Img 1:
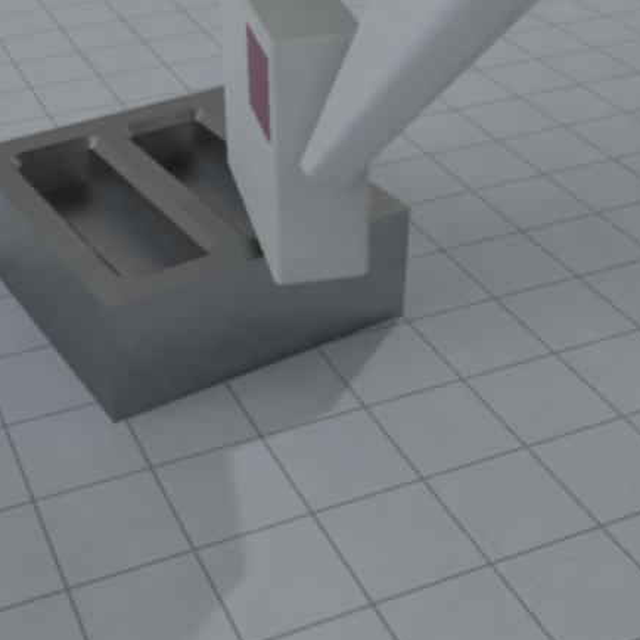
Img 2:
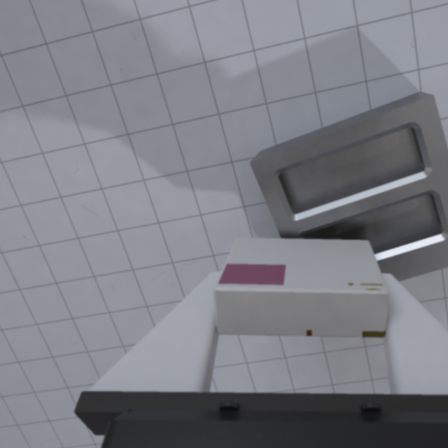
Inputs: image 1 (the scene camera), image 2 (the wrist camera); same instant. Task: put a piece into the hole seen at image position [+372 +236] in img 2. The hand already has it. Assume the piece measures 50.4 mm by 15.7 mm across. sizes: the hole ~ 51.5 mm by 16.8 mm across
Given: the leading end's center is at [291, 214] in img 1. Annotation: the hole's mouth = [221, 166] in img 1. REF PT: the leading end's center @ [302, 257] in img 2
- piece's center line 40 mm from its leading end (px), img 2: [301, 310]
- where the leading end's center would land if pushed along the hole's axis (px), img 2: [302, 254]
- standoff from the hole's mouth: 2.8 mm
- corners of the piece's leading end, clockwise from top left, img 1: [231, 164], [301, 157], [364, 275], [279, 285]
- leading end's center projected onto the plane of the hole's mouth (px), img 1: [291, 228]
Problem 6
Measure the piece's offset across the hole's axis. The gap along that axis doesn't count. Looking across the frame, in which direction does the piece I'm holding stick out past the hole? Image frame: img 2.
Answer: To the left.
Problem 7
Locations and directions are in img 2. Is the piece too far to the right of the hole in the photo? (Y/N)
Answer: N
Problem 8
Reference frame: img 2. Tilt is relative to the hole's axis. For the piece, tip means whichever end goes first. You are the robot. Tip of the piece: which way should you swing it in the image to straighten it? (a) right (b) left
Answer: a
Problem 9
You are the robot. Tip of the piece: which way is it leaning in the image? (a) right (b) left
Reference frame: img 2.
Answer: b
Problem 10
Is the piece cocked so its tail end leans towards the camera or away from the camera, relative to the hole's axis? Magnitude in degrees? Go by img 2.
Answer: towards, 1°
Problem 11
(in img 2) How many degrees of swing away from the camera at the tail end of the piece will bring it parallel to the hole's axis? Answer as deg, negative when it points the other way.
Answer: 1
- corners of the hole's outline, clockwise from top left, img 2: [301, 237], [433, 194], [445, 235], [315, 274]
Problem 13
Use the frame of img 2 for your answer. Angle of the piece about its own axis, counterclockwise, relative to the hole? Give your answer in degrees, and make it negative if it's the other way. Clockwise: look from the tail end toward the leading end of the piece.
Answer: -22
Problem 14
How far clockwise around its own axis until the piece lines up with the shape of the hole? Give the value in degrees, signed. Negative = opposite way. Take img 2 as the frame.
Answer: -22
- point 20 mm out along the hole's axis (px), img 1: [220, 75]
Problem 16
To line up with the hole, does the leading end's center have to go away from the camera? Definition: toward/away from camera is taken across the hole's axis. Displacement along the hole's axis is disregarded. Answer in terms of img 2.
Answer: no
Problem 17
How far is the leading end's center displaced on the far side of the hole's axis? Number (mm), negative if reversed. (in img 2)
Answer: 7.2
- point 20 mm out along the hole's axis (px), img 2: [377, 257]
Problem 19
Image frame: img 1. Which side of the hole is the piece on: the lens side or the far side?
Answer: the lens side
